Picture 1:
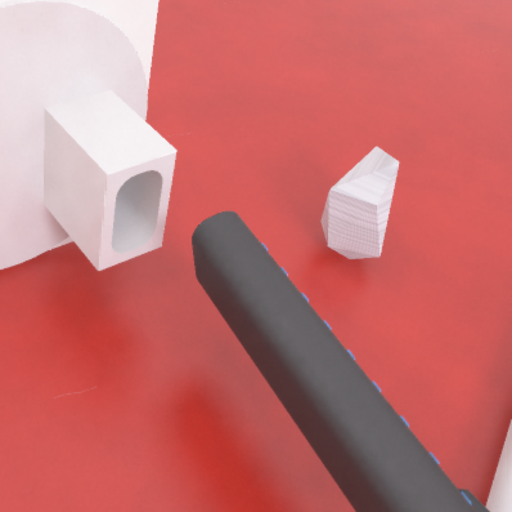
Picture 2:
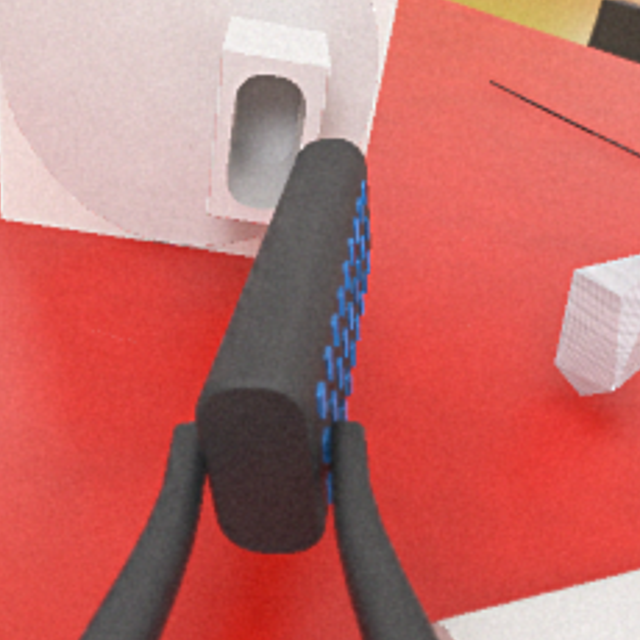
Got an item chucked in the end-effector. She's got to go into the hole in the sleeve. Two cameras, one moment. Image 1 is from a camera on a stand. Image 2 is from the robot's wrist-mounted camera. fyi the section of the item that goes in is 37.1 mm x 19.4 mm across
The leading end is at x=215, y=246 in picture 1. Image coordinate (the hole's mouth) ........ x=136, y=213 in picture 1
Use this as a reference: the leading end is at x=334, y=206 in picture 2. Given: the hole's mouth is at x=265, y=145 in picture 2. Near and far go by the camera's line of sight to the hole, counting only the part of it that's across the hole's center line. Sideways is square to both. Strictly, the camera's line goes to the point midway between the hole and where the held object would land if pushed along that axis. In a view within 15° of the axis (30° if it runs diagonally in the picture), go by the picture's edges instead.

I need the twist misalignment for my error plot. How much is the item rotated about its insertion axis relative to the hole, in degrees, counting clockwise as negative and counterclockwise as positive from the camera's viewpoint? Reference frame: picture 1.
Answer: 15°
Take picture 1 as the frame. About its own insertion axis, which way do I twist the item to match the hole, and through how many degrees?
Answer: Clockwise, through 15 degrees.
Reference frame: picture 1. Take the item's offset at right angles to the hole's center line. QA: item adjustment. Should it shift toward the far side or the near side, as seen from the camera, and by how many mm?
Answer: Near side, 17.5 mm
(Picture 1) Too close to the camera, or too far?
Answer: Too far.
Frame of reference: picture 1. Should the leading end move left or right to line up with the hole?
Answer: Left
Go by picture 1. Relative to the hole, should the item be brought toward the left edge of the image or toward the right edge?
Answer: It should be brought toward the left edge.
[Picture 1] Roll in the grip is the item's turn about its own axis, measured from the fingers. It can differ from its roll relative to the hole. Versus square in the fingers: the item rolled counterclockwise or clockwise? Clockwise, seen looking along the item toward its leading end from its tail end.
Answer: Counterclockwise
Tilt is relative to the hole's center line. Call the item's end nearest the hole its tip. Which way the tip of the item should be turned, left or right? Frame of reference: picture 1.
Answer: It should be turned to the left.
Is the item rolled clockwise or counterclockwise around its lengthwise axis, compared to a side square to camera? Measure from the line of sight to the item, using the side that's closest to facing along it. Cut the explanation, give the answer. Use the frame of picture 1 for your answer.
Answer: Clockwise
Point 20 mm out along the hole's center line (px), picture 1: x=167, y=246
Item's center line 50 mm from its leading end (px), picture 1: x=292, y=350
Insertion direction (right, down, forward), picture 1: [-0.51, -0.58, 0.63]
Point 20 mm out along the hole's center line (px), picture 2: x=263, y=167
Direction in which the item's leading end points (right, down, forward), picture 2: [0.13, -0.62, 0.78]
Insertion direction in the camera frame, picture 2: [-0.01, -0.61, 0.79]
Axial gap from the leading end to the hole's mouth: 22.9 mm
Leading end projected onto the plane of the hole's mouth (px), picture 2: x=331, y=178
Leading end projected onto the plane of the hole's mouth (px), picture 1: x=179, y=209
